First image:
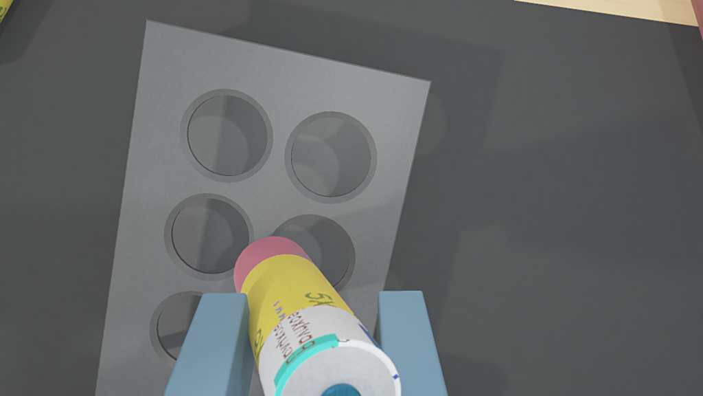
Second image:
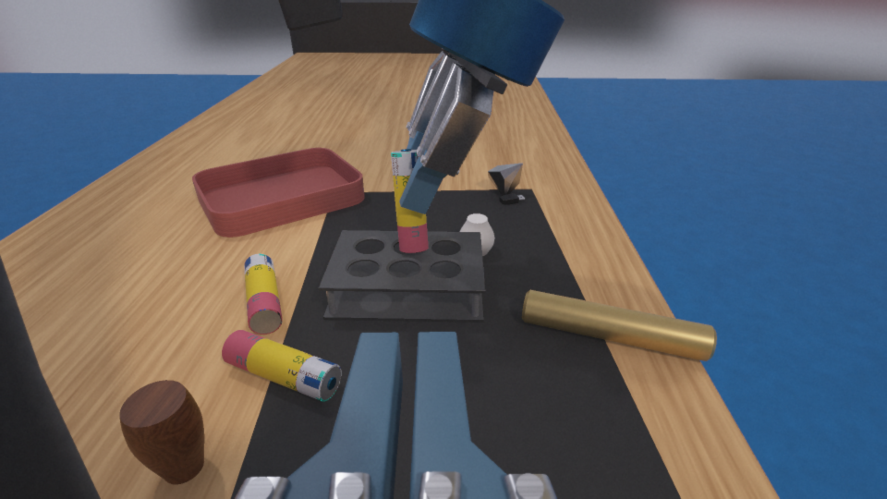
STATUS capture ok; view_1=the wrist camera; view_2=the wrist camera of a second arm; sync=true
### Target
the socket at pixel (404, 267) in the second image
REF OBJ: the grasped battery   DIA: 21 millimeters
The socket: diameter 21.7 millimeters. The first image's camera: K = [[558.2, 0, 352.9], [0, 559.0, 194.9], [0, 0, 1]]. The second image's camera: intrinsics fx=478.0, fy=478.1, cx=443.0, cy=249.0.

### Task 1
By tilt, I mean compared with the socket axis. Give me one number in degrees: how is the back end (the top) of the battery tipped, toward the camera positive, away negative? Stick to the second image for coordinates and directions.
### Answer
-16°
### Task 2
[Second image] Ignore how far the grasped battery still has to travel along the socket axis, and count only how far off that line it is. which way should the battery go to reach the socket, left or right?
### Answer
left
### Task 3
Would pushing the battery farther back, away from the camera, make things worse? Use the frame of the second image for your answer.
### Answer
Yes
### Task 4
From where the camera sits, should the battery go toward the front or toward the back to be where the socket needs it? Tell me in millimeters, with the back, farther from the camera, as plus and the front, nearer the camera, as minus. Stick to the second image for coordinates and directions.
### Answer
-18.5 mm
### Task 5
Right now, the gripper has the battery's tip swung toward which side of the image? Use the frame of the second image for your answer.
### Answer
Right
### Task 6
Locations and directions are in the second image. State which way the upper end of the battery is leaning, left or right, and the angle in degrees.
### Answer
Left, 2 degrees
